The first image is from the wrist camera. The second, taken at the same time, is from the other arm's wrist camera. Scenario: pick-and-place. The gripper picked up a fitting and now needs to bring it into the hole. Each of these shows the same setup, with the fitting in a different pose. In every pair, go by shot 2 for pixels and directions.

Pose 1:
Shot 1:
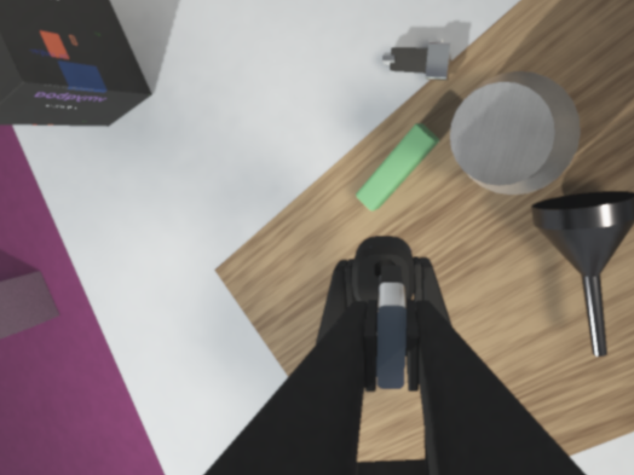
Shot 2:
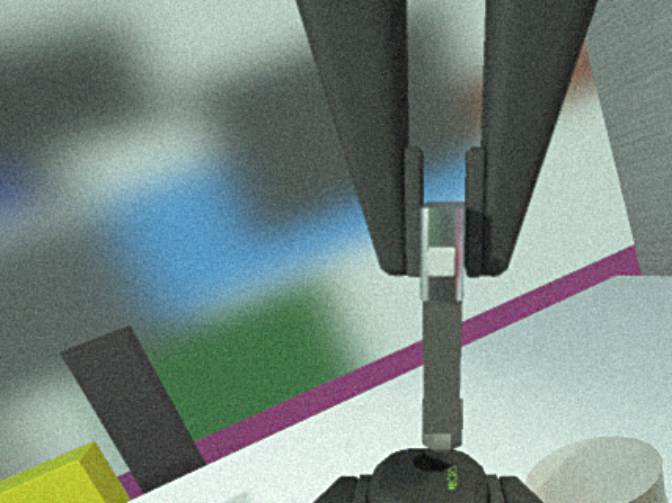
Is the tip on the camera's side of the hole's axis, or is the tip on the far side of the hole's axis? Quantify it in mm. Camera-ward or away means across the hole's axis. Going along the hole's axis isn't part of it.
1.7 mm to the camera's side

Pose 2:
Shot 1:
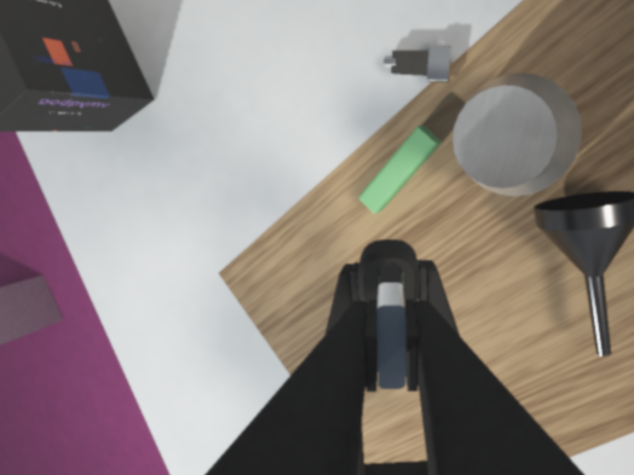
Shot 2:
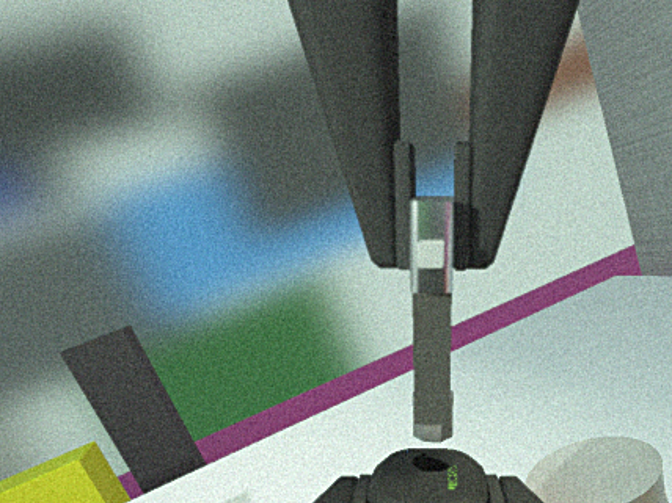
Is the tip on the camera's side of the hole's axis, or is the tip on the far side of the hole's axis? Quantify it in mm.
0.0 mm

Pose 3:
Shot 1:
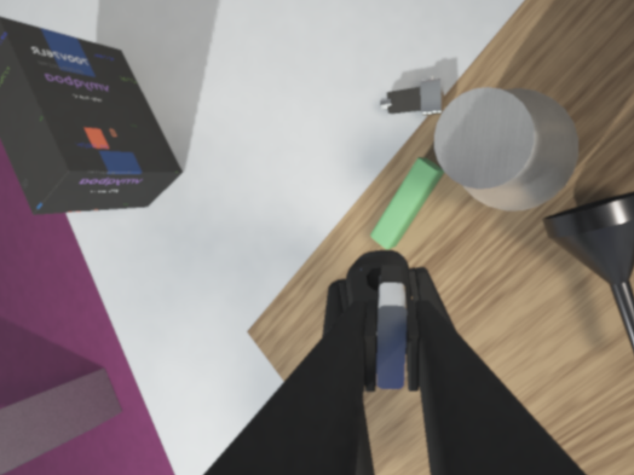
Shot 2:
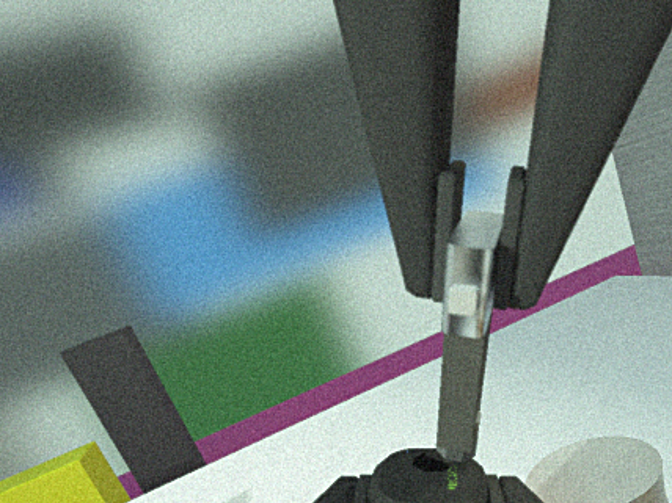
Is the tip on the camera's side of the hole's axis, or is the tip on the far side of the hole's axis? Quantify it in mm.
0.2 mm to the camera's side
